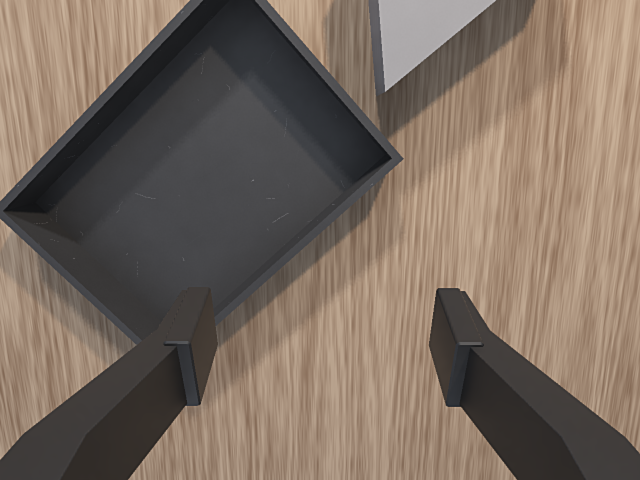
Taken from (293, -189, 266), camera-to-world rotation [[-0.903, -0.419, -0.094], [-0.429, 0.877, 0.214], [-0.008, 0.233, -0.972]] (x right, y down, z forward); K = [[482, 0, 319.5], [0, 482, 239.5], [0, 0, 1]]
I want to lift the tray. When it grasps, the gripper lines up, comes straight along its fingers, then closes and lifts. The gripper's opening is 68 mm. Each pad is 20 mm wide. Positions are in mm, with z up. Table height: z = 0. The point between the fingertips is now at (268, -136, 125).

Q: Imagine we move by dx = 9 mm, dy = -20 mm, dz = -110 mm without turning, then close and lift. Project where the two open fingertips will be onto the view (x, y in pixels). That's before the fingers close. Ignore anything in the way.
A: (259, 195) and (389, 196)

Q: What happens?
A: It's held firmly, and lifts cleanly.

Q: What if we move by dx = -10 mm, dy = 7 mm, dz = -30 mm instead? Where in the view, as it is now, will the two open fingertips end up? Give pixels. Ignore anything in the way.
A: (248, 312) and (427, 313)

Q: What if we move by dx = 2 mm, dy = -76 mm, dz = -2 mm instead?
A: (312, 85) and (553, 85)

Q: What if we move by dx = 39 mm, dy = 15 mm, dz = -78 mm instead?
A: (162, 245) and (306, 245)

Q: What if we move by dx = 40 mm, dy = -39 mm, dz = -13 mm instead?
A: (152, 145) and (368, 145)
